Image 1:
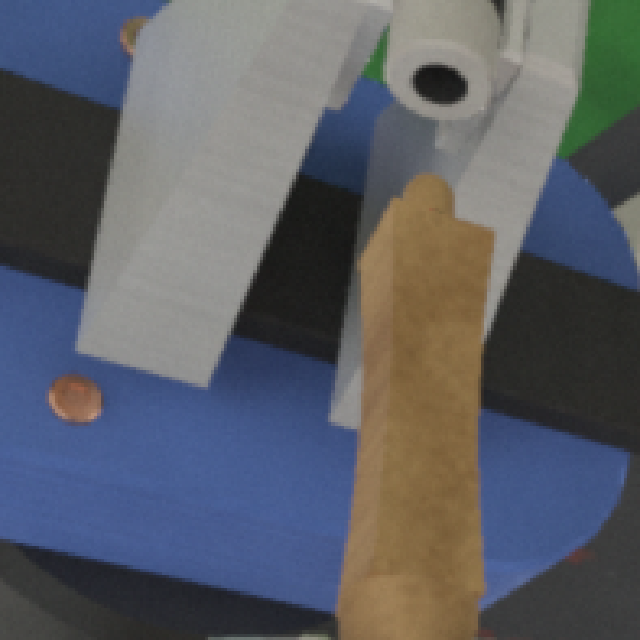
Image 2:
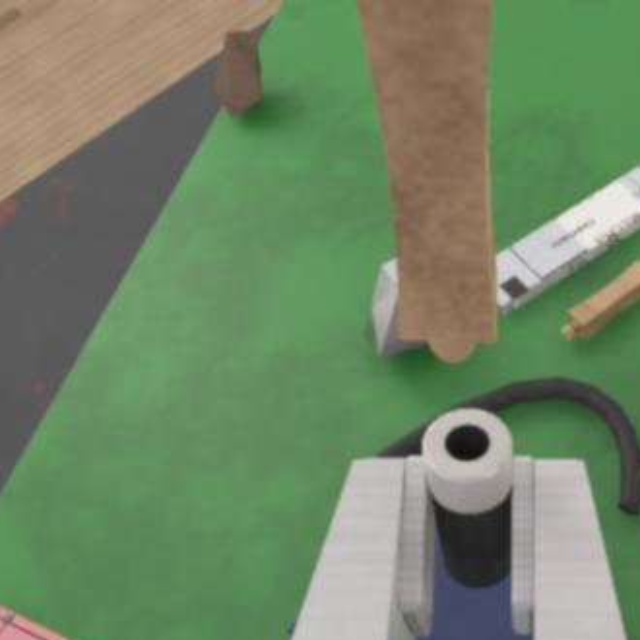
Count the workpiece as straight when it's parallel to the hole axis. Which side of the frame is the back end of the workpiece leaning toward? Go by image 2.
Right
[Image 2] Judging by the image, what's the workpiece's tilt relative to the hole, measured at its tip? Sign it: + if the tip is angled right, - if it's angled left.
-2°
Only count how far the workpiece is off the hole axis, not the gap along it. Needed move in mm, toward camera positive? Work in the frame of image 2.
2 mm
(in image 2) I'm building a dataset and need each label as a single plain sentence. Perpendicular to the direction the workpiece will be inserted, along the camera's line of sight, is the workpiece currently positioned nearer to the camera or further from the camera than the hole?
It is positioned further from the camera.
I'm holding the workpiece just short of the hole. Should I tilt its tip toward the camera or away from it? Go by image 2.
Away from the camera.
